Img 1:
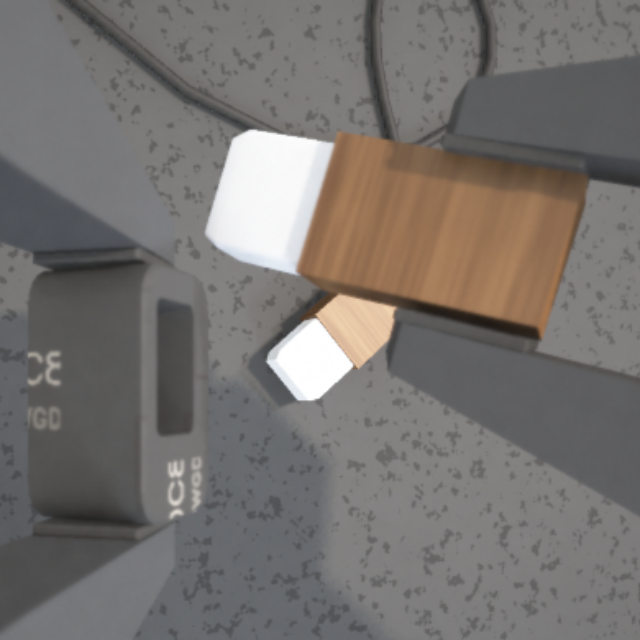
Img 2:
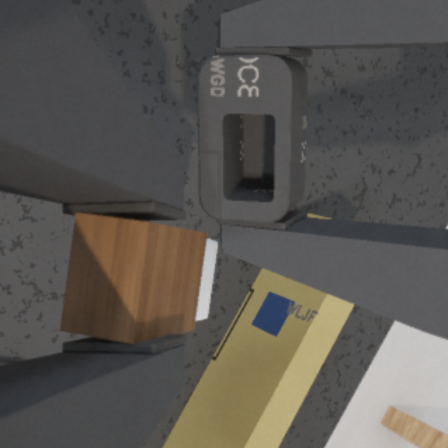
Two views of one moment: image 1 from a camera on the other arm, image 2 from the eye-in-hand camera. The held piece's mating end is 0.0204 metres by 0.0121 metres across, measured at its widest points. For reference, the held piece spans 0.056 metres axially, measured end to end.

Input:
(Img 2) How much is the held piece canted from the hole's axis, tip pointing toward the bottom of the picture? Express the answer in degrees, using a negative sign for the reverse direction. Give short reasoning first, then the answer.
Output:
Tip at [193, 276]
50 mm back along its center line: [118, 277]
If it were straight, that would be at [104, 349]
The difference has a component of 70.0 px toward the top of the picture
At about 4.9 px/mm, that's 70.0 / 4.9 = 14.3 mm
Its tail end leans asin(14.3 / 50) = 17° that way, so its tip points toward the bottom of the picture
So: 17
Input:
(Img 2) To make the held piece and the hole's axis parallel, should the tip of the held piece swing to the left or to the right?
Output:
right
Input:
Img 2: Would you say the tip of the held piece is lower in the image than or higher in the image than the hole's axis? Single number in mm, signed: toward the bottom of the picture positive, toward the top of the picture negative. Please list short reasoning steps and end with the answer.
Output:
Tip at [193, 276], hole at [248, 158]
Gap along the axis ≈ 4.1 mm
Pushed straight in, it lands at [199, 272]
Its miss has a component of 117.1 px toward the bottom of the picture
Scale that way ≈ 3.76 px/mm
Offset = 117.1 / 3.76 = 31.1 mm
So: 31.1
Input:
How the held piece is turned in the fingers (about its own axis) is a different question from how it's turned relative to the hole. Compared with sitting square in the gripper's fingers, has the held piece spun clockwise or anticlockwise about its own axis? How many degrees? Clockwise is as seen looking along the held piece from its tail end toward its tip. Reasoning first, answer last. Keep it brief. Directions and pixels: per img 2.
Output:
Across its tip, its midline runs from [189, 309] to [198, 244]
Square in the fingers, that would run from [194, 309] to [193, 244]
So it's rolled about 9° clockwise
So: 9° clockwise
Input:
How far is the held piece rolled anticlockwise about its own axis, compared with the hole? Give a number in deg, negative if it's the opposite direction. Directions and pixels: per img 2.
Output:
-4
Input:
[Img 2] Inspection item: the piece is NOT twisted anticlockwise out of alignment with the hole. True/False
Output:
True
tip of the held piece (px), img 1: [231, 195]
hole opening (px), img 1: [175, 368]
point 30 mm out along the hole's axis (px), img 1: [358, 365]
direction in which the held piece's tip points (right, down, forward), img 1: [-0.87, -0.29, 0.41]
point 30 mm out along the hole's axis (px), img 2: [210, 174]
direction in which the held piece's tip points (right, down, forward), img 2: [0.22, 0.01, 0.98]
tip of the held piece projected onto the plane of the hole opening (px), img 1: [209, 197]
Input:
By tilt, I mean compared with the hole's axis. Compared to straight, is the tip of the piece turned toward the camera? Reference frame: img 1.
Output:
No
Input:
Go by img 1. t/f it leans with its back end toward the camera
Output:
true
